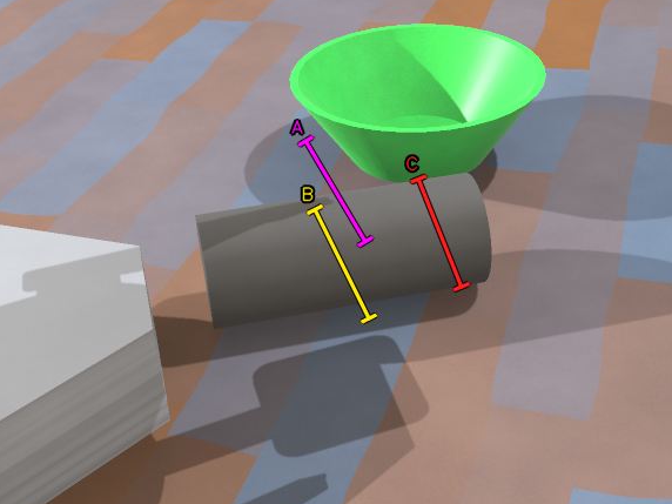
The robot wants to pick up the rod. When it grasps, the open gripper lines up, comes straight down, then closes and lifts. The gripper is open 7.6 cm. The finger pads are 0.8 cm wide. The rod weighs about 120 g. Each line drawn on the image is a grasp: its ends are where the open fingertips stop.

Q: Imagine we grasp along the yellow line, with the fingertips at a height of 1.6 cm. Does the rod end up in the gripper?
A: Yes.
